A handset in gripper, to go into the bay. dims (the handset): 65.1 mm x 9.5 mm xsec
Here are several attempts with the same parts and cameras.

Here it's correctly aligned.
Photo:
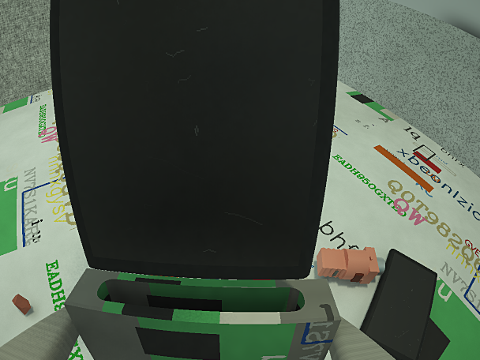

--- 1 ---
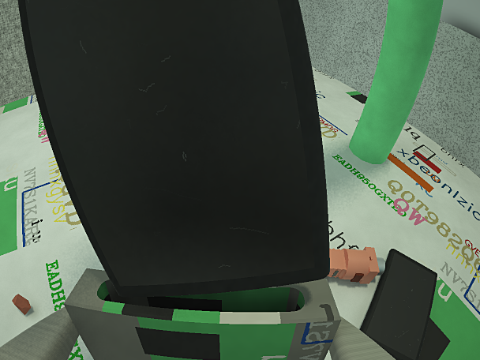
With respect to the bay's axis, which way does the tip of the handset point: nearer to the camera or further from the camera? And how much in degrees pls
nearer, 2°

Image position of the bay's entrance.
(196, 297)

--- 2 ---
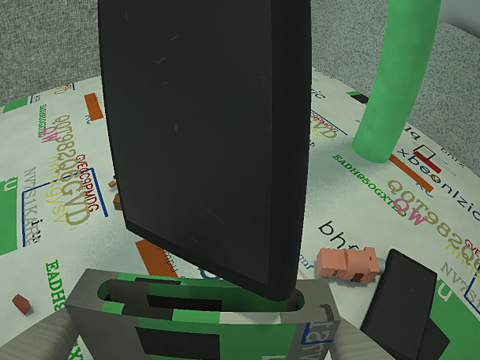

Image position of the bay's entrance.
(196, 297)

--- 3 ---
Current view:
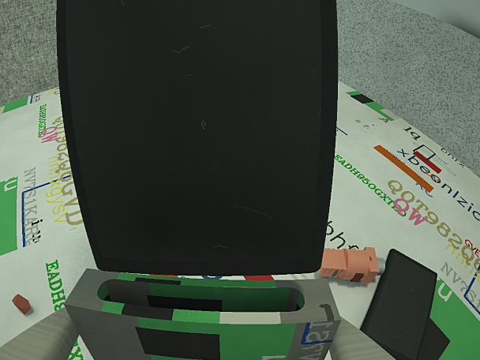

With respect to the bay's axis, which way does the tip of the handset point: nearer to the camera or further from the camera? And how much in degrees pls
nearer, 3°

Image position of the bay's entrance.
(196, 297)

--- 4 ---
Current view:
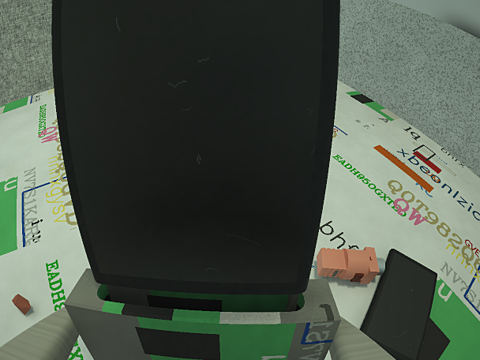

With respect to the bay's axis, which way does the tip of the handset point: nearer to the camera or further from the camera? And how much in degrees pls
0°

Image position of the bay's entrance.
(196, 297)

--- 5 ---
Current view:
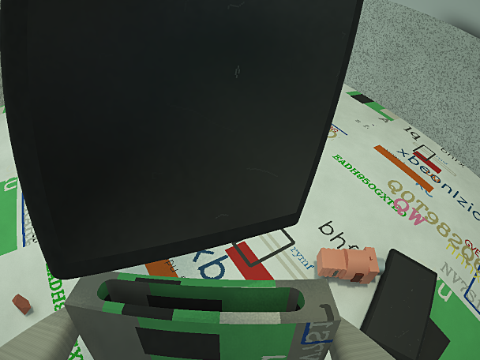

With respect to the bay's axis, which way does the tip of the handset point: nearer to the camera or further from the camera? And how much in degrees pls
further, 10°

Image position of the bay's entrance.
(196, 297)

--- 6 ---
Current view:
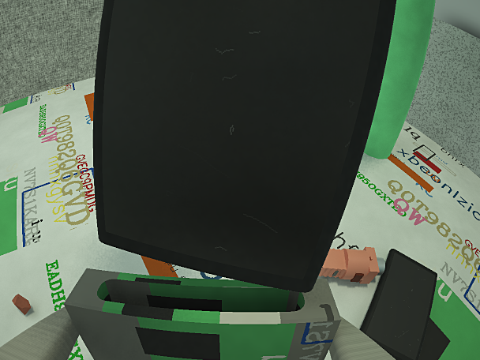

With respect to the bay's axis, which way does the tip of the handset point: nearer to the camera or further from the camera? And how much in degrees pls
further, 2°

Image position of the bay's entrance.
(196, 297)

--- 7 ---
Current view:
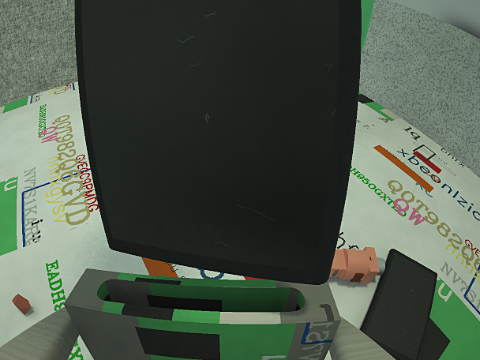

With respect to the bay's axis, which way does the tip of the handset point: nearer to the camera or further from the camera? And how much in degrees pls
further, 1°

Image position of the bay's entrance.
(196, 297)
